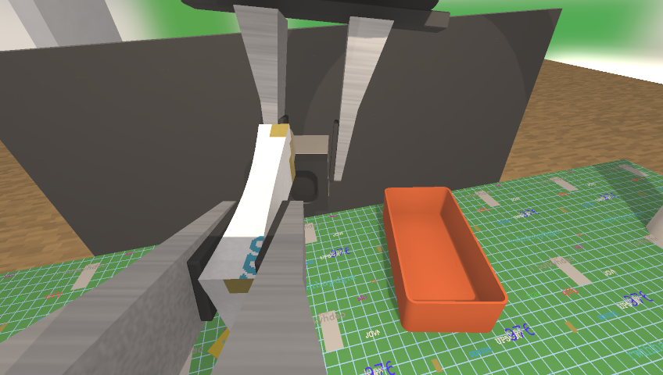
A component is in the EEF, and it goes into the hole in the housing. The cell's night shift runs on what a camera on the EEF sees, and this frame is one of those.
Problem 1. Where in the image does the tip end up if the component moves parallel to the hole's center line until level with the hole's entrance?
(281, 139)

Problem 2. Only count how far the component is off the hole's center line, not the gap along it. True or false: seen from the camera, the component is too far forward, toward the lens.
True

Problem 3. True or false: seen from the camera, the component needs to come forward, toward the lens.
False

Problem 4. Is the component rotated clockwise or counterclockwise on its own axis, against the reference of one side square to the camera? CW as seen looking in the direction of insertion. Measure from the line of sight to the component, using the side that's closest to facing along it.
counterclockwise

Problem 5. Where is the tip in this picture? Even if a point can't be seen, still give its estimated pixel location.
(280, 142)

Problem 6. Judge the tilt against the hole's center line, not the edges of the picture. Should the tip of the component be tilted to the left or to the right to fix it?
The tip should be tilted to the right.

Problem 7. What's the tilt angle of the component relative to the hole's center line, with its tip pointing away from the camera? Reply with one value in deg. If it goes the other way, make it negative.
-8

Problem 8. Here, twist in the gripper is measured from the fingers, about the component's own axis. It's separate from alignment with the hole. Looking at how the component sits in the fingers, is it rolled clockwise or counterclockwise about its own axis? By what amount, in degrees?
0 degrees

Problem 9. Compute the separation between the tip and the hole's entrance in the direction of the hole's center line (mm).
2.9

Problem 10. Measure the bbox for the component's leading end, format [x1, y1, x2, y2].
[265, 125, 294, 158]

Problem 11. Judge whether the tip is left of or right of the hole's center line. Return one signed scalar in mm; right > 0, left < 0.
-13.9

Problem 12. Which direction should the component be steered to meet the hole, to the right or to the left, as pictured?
It should be steered to the right.

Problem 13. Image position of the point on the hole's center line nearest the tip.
(302, 191)

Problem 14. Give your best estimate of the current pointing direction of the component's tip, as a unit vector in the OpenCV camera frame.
[-0.01, -0.65, 0.76]

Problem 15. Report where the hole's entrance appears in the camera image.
(303, 187)
